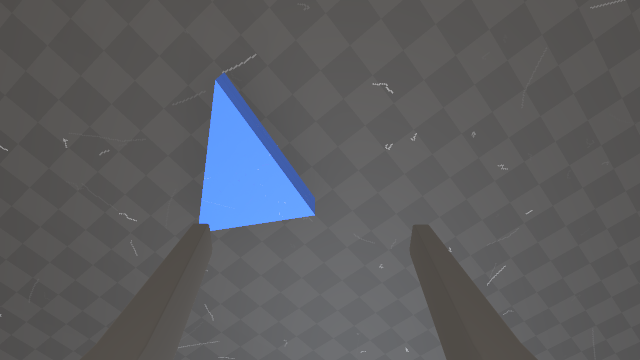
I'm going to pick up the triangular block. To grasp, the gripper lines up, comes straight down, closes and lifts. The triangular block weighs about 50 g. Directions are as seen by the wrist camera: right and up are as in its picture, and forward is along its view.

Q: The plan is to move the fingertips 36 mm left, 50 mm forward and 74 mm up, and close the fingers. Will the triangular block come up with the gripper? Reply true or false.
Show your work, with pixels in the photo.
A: Open fingertips: [167, 72] and [315, 74]
Their height above the table: 8 mm
Way in: clear.
The fingers overlap it by 12 mm from their tips.
Width at the pads: 4 mm
Once gripped, the pads press on it about 25° from head-on.
Weight: about 50 g
Center of mass: [246, 173], 51 mm horizontally from the middle of where it's gripped
The pads can hold that.
Answer: true

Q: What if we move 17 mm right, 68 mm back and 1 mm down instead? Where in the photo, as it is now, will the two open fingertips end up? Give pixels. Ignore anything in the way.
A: [199, 293] and [585, 293]

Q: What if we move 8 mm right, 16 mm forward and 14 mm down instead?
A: [240, 264] and [419, 264]

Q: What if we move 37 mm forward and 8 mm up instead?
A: [233, 207] and [392, 208]

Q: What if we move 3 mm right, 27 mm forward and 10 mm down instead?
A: [234, 251] and [403, 251]

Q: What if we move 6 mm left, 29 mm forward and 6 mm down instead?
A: [217, 239] and [382, 240]

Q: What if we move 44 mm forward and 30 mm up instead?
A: [236, 161] and [389, 162]

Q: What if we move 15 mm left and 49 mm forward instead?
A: [208, 222] and [357, 222]

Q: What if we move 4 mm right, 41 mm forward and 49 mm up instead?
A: [243, 120] and [398, 122]
